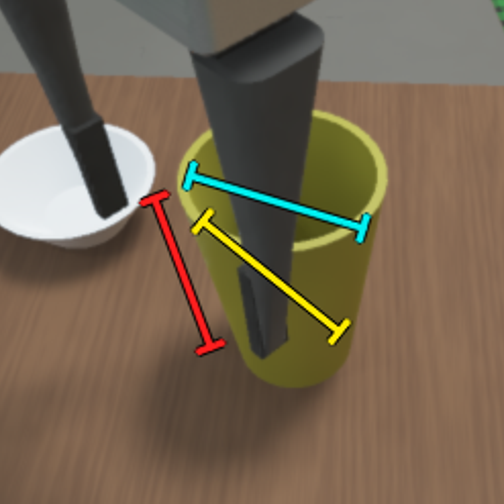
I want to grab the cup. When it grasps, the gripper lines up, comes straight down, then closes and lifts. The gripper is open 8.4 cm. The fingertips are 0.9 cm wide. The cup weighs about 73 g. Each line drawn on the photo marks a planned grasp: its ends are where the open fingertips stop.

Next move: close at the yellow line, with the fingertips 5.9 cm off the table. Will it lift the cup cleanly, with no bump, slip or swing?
Yes
